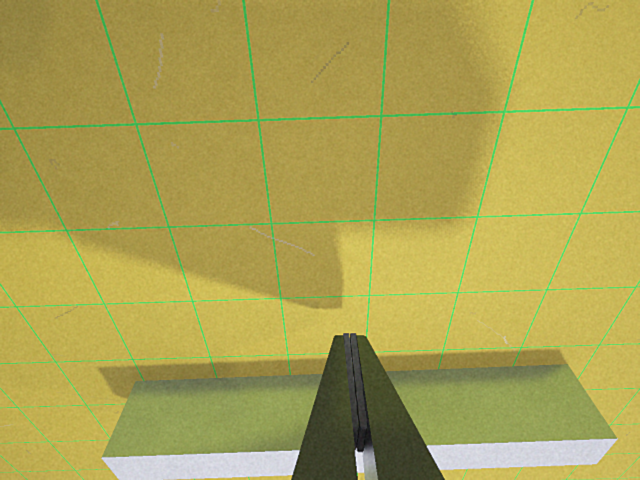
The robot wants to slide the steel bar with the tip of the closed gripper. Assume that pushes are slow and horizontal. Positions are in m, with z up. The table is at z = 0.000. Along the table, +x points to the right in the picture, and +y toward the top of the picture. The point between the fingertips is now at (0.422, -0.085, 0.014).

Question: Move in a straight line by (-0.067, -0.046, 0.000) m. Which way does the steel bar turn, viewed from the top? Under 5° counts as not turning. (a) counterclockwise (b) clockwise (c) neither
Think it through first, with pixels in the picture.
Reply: The push goes from (348, 345) to (153, 433).
In the picture, it goes mostly left.
The center of mass is at (353, 420).
The push's line passes above the center of mass.
Pushing left, above the center of mass, turns it counterclockwise.
Answer: a
